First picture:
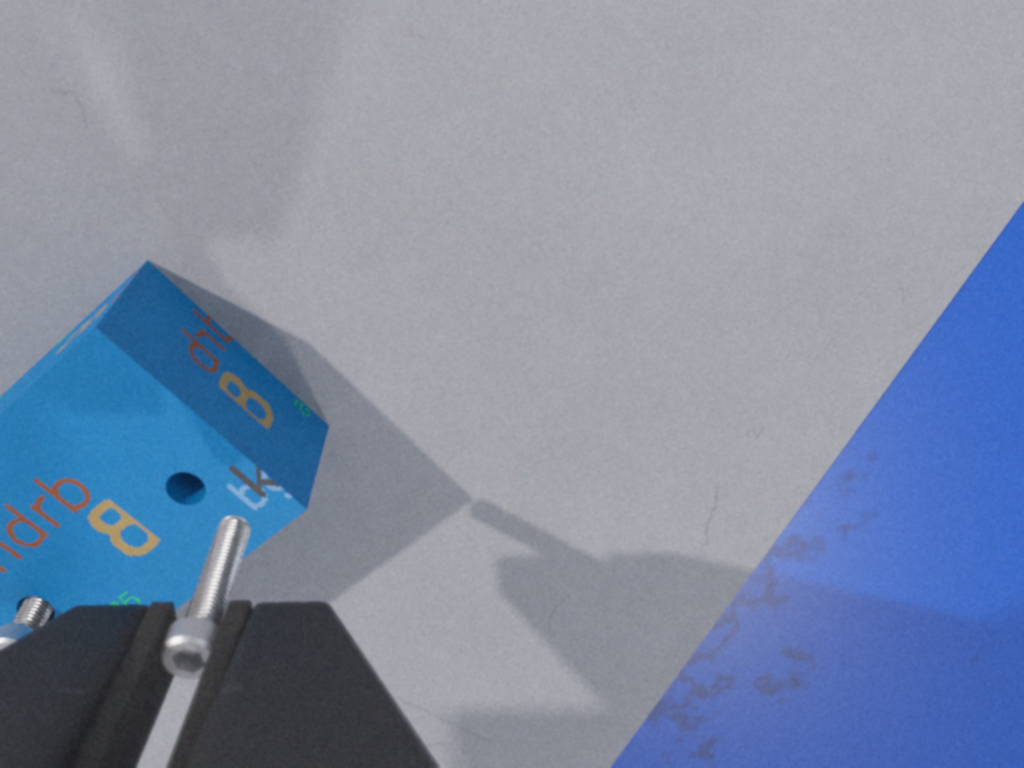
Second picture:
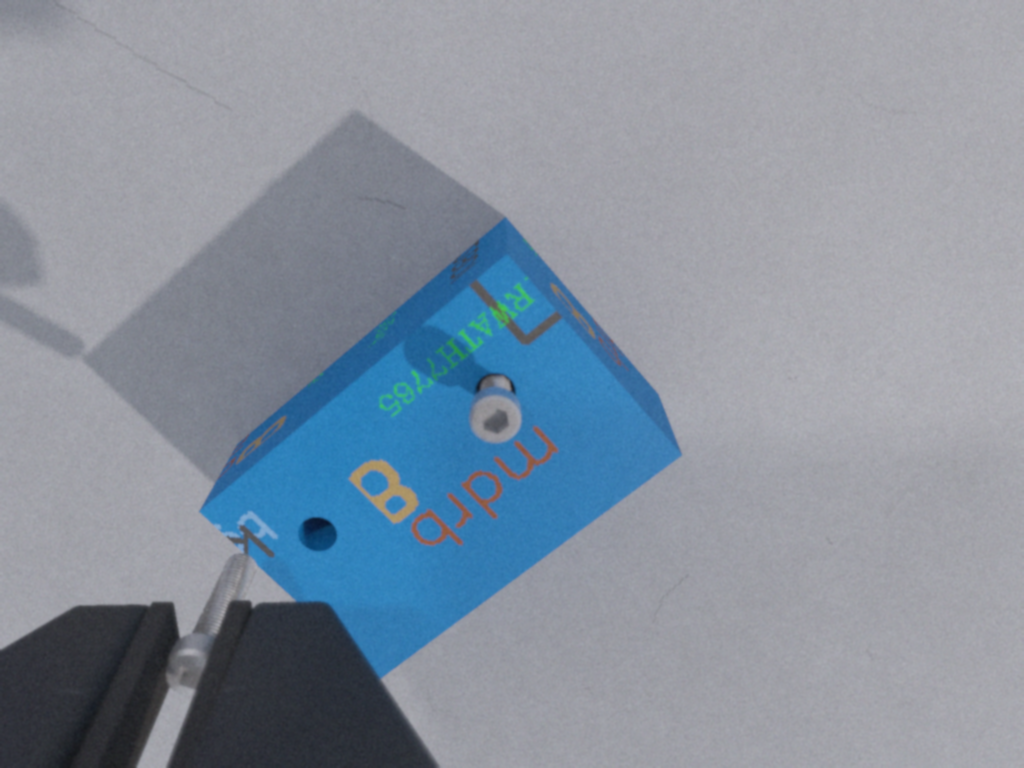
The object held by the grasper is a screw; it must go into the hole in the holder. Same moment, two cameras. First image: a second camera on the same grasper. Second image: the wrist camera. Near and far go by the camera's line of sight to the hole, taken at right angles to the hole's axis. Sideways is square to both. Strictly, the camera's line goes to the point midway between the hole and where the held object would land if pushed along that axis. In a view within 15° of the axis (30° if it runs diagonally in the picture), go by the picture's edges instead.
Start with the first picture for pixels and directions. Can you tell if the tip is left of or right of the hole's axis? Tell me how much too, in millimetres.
Right, 5.7 mm
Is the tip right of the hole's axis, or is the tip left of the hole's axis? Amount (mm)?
Right, 5.7 mm
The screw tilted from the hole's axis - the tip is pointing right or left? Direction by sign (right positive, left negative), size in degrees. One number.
0
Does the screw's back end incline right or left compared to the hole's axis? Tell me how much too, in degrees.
0°
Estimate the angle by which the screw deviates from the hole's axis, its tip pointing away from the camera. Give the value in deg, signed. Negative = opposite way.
-1
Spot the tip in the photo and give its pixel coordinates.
[235, 527]
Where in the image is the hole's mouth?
[185, 488]
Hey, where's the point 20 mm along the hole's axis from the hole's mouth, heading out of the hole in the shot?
[123, 626]
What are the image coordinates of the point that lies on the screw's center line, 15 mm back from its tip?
[195, 640]
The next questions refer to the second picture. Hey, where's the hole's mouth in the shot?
[317, 534]
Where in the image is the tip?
[241, 565]
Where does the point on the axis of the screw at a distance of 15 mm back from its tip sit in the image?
[199, 658]
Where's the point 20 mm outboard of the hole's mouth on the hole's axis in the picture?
[278, 652]
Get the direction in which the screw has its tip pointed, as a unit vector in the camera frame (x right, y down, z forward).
[-0.01, -0.35, 0.94]
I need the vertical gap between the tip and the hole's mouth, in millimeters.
6.3 mm
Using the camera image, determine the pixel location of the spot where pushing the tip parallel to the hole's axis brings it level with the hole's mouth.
[256, 533]
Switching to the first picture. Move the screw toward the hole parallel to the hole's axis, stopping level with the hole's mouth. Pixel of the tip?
[248, 489]
